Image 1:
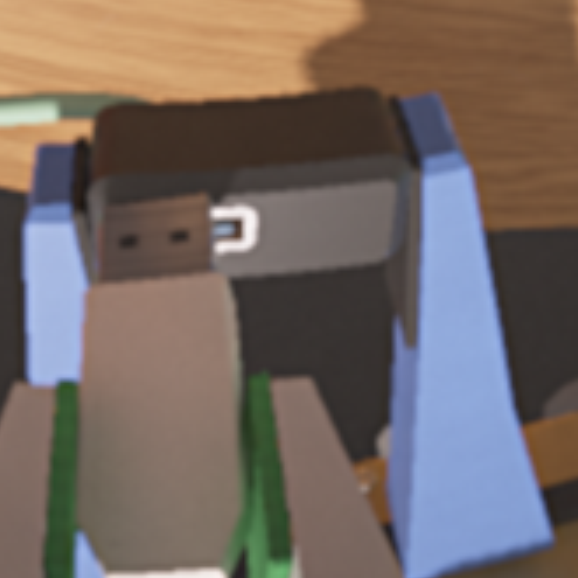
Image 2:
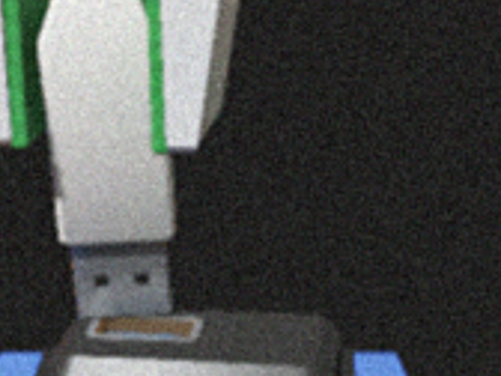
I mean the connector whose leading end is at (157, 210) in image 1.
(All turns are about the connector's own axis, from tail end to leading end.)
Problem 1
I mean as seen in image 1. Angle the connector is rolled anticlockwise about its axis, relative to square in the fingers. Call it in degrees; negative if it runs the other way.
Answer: 10.8
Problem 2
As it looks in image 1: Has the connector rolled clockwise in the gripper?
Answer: no
